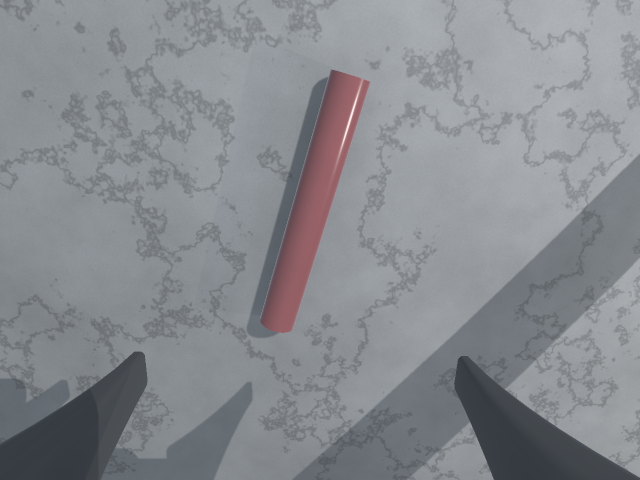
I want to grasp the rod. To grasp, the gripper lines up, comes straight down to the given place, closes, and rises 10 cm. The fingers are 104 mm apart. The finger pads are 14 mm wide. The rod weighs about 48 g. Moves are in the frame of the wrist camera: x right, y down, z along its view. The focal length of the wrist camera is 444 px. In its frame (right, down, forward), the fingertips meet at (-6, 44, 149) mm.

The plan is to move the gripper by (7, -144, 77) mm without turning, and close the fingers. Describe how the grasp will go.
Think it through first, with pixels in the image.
Open fingertips: (219, 38) and (423, 46)
Their height above the table: 6 mm
Way in: clear.
Between the pads: nothing. They close 6 mm to the side of it.
Answer: The fingers miss it, and close on air.

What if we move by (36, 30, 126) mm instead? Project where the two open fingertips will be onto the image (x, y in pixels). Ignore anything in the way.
(284, 356) and (451, 359)

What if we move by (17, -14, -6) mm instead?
(192, 330) and (514, 335)

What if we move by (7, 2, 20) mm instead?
(186, 357) and (459, 361)

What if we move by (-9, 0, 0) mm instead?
(119, 367) and (429, 371)
